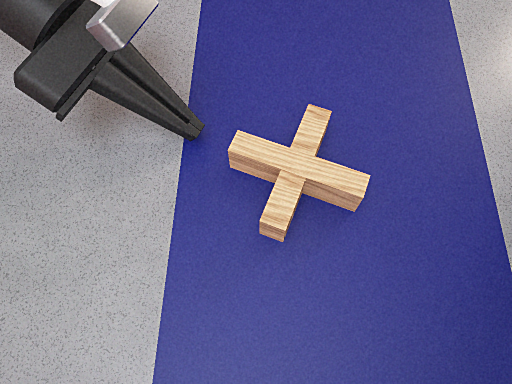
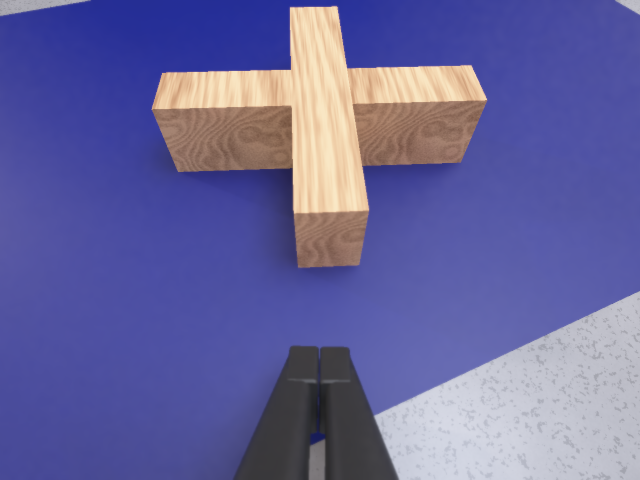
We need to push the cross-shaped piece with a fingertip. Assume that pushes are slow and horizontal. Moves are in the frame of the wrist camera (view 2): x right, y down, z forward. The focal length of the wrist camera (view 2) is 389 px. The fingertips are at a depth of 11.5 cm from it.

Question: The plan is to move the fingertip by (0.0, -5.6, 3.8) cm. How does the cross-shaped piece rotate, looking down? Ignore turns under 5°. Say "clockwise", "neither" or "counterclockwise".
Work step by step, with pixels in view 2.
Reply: The push goes from (319, 370) to (319, 196).
In view 2, it goes mostly up.
The center of mass is at (320, 120). Projected to the push's height, it's at (320, 129).
The push's line passes through the center of mass.
Pushing up, through the center of mass, slides it with almost no turn.
Answer: neither
